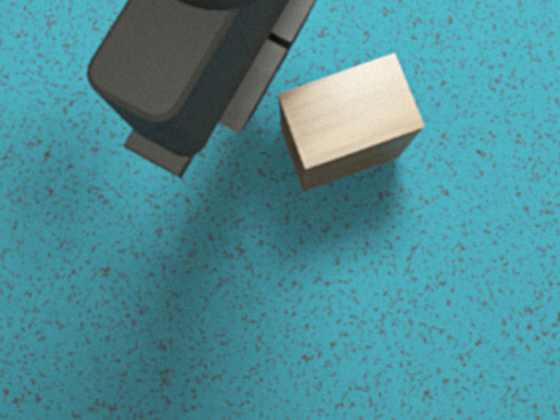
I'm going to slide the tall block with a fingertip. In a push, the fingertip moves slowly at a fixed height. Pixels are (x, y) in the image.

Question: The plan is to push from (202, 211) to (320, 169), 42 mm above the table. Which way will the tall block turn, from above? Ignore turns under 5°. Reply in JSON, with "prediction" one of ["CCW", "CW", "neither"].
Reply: {"prediction": "CCW"}
